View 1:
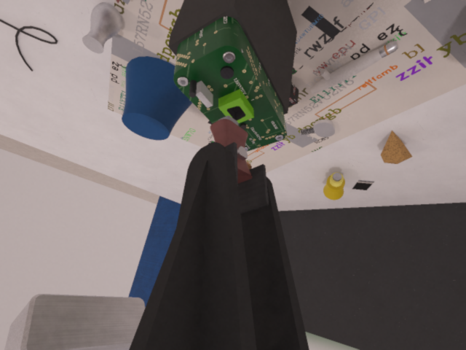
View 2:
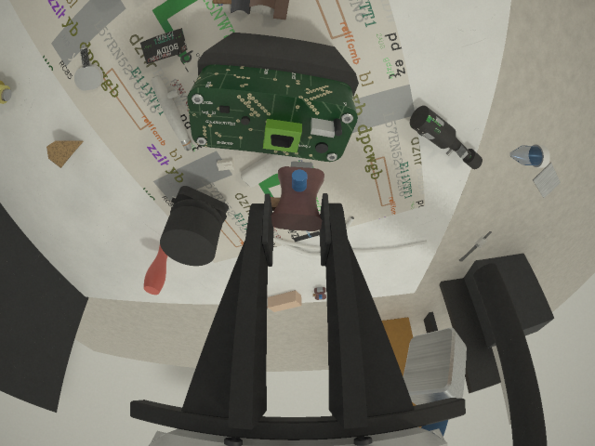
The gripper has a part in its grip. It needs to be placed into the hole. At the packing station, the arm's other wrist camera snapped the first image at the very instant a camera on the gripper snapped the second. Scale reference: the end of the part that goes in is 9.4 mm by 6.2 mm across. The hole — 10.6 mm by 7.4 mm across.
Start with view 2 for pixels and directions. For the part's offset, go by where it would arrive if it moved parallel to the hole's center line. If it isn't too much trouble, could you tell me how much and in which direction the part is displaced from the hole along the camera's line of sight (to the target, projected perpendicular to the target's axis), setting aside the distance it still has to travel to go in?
1.7 mm away from the camera
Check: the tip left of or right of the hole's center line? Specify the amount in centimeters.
0.96 cm right
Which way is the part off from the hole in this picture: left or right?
right
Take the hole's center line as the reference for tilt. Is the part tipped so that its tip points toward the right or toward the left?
Its tip points toward the right.
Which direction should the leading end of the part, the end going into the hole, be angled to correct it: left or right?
left
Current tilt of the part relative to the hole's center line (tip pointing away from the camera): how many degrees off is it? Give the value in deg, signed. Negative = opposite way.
0.5
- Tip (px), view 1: (228, 121)
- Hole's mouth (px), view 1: (236, 113)
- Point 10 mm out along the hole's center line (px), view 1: (237, 127)
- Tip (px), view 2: (302, 166)
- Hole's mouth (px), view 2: (281, 141)
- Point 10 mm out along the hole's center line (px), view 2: (280, 156)
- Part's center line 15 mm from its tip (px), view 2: (299, 193)
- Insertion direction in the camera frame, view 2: [0.02, -0.86, 0.51]
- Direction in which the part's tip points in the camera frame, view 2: [0.09, -0.85, 0.52]
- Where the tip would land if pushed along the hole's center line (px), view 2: (302, 145)
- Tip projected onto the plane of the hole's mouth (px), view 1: (228, 100)
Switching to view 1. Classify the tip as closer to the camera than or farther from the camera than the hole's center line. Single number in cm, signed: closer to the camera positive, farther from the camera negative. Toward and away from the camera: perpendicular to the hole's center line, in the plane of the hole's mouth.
0.89
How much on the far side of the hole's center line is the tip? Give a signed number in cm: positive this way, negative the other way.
-0.89
